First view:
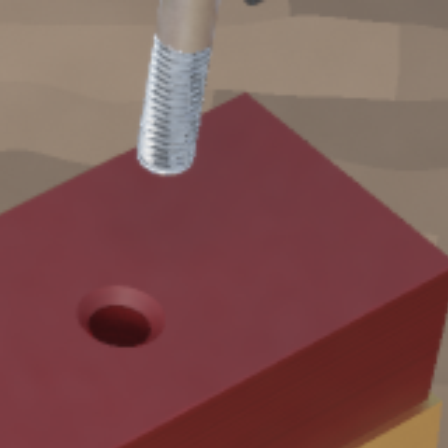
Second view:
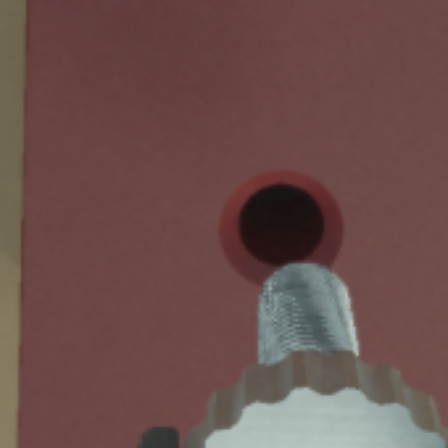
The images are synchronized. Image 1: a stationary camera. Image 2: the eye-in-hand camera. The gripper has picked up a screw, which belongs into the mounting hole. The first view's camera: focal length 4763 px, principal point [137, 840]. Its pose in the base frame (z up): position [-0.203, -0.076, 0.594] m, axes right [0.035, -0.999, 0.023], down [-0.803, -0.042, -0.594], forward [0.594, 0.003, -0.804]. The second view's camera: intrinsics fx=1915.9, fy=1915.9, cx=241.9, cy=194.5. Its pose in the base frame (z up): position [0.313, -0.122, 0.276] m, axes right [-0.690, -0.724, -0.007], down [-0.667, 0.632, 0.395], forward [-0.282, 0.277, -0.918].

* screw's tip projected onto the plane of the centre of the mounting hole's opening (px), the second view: [294, 208]
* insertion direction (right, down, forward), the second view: [0.00, -0.28, 0.96]
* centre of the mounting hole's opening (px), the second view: [281, 230]
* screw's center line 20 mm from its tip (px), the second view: [311, 390]
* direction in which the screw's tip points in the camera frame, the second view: [0.00, -0.28, 0.96]
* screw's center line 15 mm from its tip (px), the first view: [178, 72]
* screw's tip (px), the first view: [164, 157]
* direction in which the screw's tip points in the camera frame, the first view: [-0.12, 0.66, 0.75]

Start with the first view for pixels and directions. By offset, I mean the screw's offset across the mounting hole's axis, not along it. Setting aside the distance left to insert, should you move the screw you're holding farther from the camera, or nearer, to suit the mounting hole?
Nearer

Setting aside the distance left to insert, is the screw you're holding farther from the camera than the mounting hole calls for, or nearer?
Farther
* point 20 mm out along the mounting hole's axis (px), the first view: [138, 209]
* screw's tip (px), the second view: [303, 303]
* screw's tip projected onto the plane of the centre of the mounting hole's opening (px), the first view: [139, 314]
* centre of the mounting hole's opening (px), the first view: [121, 316]
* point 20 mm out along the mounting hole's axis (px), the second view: [285, 295]
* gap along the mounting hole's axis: 29.0 mm

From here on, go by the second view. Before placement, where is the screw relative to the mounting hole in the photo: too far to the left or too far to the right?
It's too far to the right.
